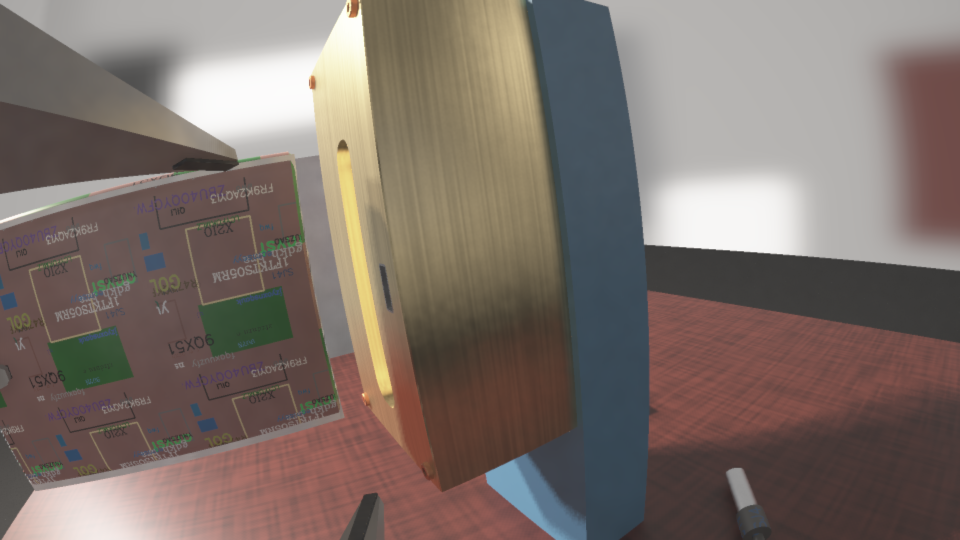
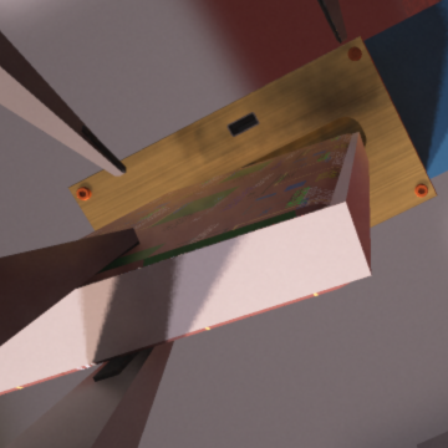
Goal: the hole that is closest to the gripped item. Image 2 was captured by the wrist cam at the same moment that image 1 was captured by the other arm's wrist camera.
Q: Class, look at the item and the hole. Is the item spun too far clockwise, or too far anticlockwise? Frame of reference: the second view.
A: clockwise
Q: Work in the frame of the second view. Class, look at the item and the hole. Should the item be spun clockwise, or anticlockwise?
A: anticlockwise
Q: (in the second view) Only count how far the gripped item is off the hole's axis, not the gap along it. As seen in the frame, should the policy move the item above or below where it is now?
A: Below
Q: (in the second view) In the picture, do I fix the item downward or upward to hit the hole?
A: Fix it downward in the picture.
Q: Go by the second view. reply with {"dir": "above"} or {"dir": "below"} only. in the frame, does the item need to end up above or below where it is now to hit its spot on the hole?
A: {"dir": "below"}
